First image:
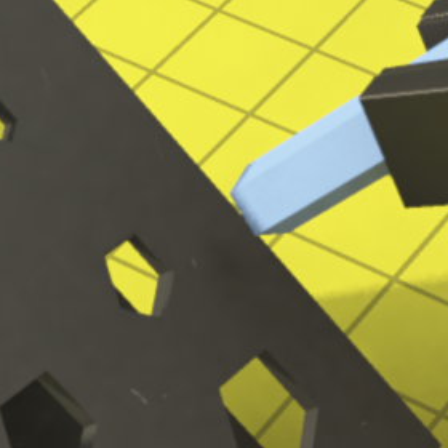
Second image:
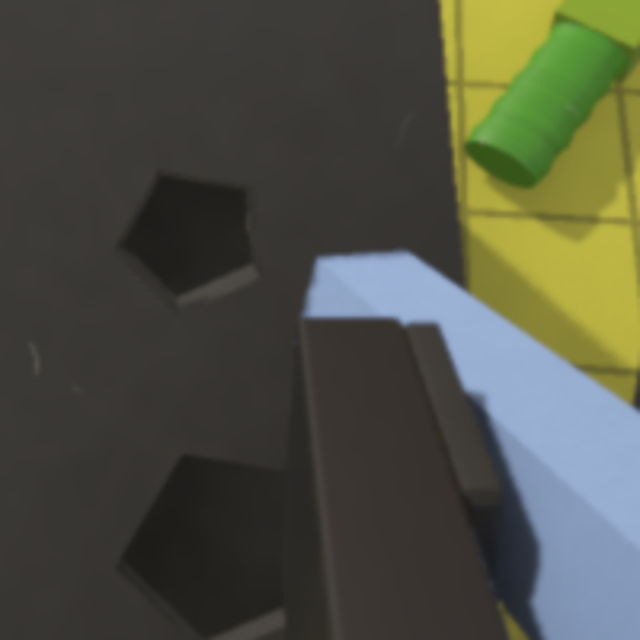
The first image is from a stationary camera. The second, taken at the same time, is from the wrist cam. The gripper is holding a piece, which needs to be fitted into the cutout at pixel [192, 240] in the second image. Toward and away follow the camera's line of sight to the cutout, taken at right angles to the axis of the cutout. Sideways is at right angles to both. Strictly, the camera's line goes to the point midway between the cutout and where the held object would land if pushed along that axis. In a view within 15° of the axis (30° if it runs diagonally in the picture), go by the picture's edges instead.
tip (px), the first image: [257, 205]
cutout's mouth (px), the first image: [140, 276]
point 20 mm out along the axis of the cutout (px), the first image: [233, 239]
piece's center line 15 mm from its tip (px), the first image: [326, 163]
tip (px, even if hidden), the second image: [362, 313]
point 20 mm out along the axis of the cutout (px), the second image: [210, 314]
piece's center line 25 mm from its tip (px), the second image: [460, 405]
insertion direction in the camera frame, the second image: [-0.01, -0.18, 0.98]
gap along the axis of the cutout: 16 mm
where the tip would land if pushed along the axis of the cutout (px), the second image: [330, 253]
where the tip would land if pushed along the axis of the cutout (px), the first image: [184, 234]

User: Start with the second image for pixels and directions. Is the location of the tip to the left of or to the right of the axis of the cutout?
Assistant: right

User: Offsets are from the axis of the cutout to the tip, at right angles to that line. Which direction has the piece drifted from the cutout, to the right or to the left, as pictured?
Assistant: It has drifted to the right.

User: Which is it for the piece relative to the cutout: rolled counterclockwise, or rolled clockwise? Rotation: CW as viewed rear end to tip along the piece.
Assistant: counterclockwise

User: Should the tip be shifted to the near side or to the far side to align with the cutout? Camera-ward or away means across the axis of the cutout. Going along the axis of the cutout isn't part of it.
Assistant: near side

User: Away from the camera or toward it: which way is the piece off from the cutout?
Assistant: away

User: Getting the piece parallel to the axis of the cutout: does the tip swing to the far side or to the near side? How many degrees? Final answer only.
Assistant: 4 deg to the near side

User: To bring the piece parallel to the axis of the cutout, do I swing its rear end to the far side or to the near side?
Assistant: far side

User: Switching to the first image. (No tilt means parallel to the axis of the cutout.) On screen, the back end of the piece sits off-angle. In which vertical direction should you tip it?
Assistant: Down
